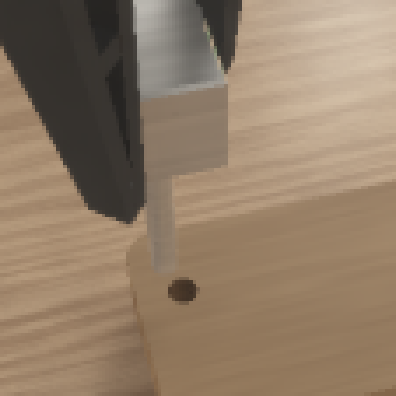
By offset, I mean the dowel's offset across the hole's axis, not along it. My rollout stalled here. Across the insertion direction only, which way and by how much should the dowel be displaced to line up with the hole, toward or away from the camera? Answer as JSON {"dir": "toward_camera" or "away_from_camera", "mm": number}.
{"dir": "toward_camera", "mm": 1.1}

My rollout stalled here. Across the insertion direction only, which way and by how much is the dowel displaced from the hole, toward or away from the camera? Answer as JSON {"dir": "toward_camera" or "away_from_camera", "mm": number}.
{"dir": "away_from_camera", "mm": 1.1}

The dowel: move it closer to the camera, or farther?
Closer

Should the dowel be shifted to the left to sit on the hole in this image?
No
